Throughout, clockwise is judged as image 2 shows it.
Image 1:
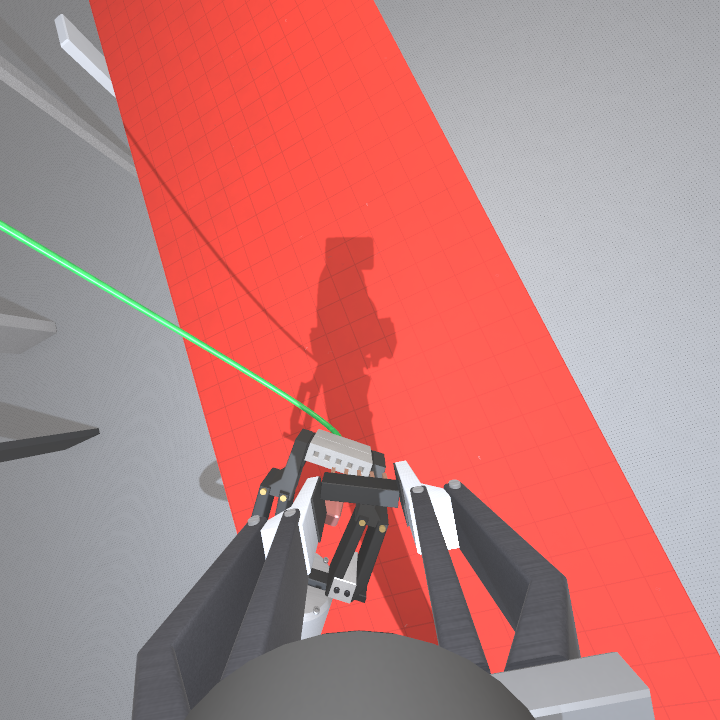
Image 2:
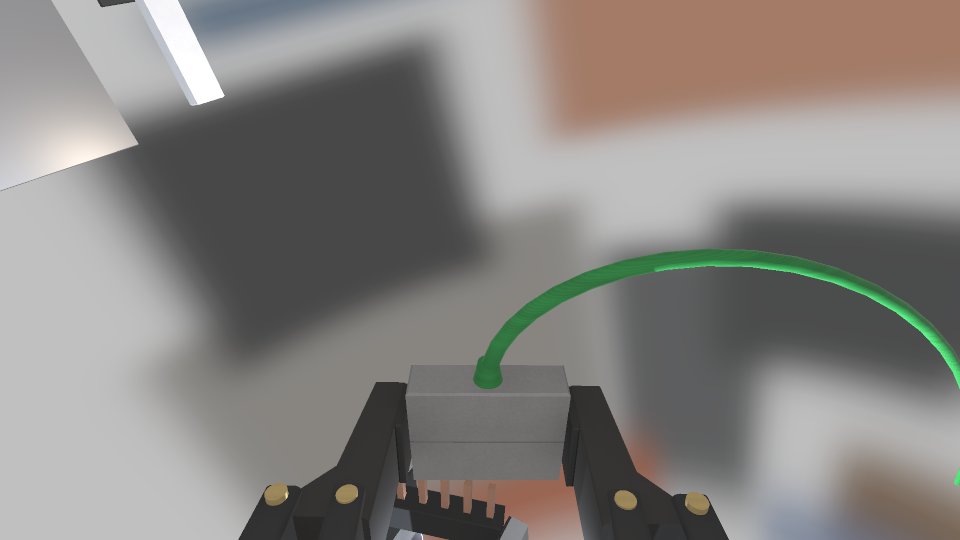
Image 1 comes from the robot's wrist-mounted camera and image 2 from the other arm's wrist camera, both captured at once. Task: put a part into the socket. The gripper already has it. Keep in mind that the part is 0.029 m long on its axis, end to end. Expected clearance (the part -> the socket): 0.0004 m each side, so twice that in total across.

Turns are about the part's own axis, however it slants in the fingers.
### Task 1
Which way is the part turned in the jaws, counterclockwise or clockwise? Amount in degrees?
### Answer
Counterclockwise, 17°
